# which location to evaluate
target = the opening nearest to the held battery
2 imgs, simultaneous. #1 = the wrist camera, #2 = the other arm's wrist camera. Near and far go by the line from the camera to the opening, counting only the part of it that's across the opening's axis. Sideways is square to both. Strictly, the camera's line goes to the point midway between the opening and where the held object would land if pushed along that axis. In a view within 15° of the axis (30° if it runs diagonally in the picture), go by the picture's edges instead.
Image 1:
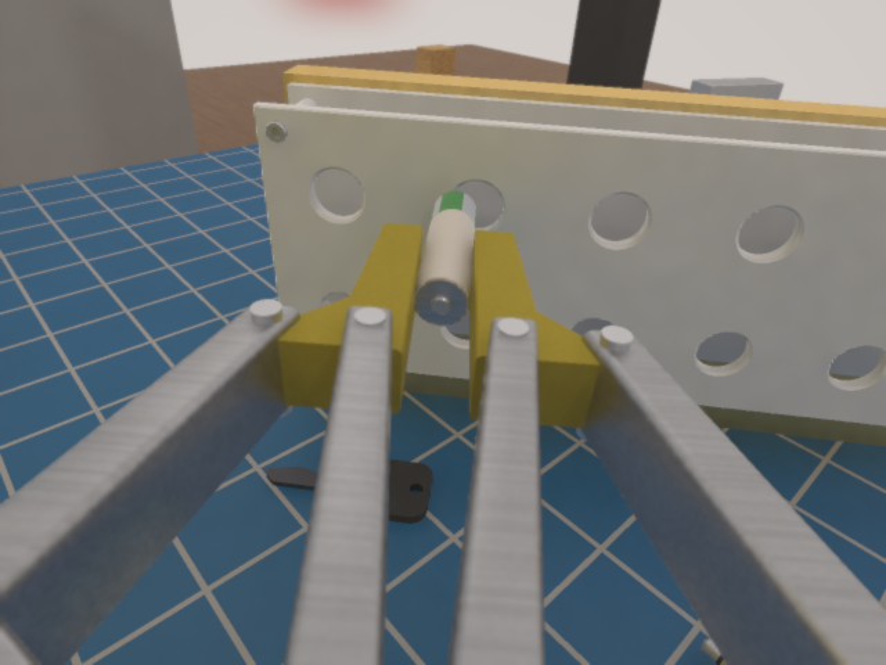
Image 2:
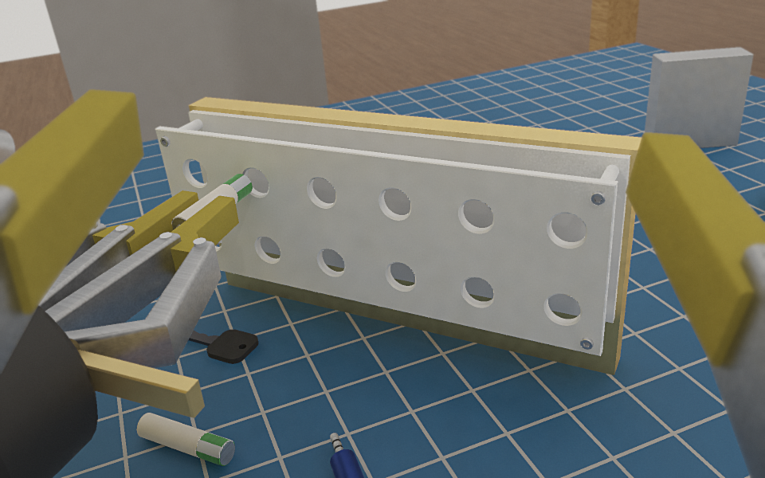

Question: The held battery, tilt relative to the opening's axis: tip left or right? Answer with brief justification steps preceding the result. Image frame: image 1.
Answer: Tip at [455, 211]
30 mm back along its center line: [446, 267]
If it were straight, that would be at [440, 267]
The difference has a component of 6.4 px right
At about 4.93 px/mm, that's 6.4 / 4.93 = 1.3 mm
Its tail end leans asin(1.3 / 30) = 2° that way, so its tip points left
Final answer: Left
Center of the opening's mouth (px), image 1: [475, 208]
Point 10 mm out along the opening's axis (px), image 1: [472, 224]
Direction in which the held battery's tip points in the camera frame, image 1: [0.08, -0.56, 0.83]
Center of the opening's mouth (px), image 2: [255, 182]
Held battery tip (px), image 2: [243, 183]
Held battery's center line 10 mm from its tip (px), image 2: [230, 193]
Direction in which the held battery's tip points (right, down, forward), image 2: [0.41, -0.47, 0.78]
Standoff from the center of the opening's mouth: 2.8 mm
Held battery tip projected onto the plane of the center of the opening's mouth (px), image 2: [246, 181]
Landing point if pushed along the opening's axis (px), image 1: [456, 206]

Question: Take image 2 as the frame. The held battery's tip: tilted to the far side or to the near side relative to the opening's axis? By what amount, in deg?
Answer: 2° to the far side
